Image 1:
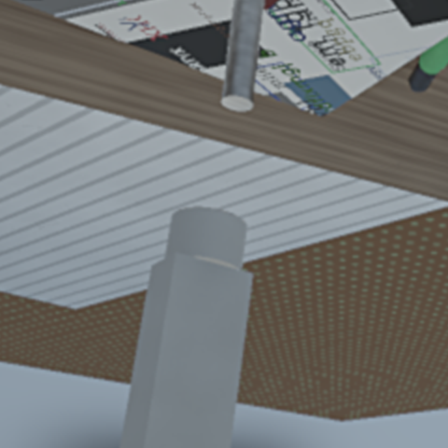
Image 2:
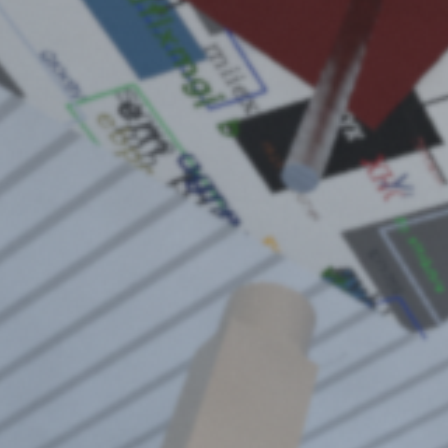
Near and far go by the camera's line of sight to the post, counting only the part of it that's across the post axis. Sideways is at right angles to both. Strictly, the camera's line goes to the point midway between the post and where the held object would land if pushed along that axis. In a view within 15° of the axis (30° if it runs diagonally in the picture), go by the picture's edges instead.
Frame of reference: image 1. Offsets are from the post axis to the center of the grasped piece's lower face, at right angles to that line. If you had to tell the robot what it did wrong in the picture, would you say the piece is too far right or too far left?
I'd say it's too far left.

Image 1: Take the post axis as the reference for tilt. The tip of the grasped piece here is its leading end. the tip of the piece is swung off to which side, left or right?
right

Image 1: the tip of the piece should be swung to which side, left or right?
left

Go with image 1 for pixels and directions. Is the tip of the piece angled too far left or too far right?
Too far right

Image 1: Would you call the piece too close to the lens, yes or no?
Yes
